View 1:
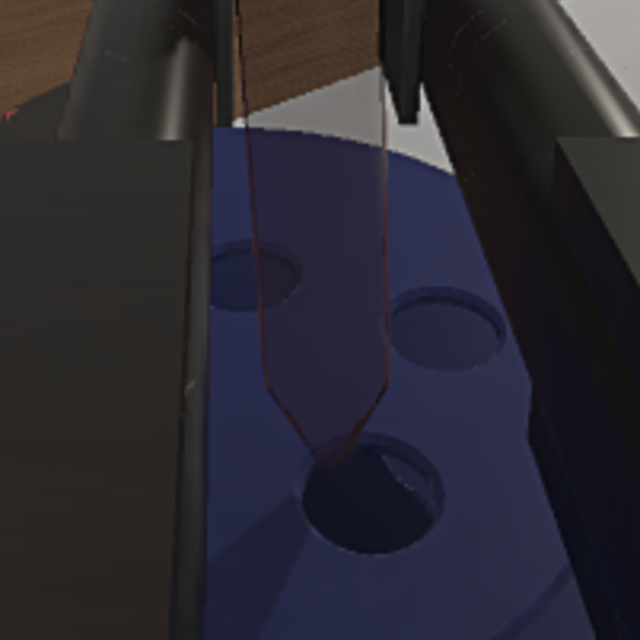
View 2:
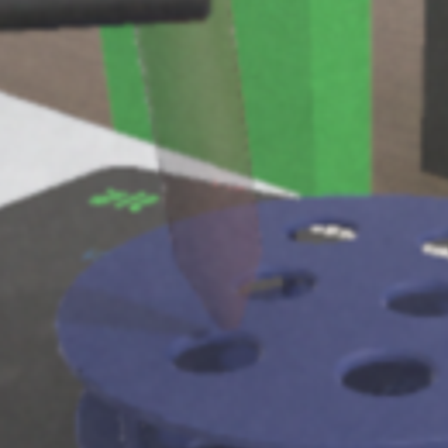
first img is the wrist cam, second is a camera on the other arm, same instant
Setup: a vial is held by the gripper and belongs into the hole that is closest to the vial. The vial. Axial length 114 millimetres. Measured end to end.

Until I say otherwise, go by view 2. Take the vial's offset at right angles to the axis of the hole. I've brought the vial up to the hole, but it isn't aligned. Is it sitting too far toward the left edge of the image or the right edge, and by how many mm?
The right edge, 3.6 mm

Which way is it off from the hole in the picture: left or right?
Right

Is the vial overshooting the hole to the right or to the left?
right

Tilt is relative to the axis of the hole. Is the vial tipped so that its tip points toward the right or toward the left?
Its tip points toward the right.

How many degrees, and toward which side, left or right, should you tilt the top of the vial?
3 degrees, right

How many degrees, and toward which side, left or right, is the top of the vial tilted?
3 degrees, left

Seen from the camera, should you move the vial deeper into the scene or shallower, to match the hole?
Shallower

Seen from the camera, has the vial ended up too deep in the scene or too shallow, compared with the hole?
Too deep
